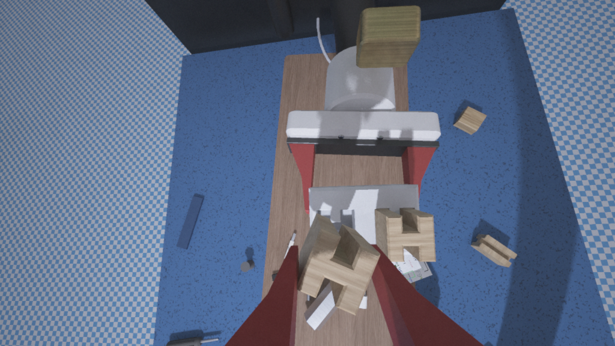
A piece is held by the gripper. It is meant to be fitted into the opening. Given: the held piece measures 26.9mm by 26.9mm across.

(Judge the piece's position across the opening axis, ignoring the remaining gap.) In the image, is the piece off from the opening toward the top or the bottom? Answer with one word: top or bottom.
bottom
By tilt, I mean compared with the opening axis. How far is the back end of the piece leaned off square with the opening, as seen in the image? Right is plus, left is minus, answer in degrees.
5°
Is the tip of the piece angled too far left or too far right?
Too far left
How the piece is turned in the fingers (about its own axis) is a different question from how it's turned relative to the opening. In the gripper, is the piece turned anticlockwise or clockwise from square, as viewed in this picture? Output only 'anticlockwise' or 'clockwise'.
clockwise
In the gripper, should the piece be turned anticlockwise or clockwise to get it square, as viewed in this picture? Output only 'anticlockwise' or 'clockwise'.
anticlockwise
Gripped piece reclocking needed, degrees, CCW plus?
+24°
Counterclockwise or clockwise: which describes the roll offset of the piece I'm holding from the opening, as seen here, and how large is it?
Clockwise, 25°.
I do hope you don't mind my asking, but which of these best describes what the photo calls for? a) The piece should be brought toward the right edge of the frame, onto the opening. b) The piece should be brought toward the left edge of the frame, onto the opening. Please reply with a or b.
a
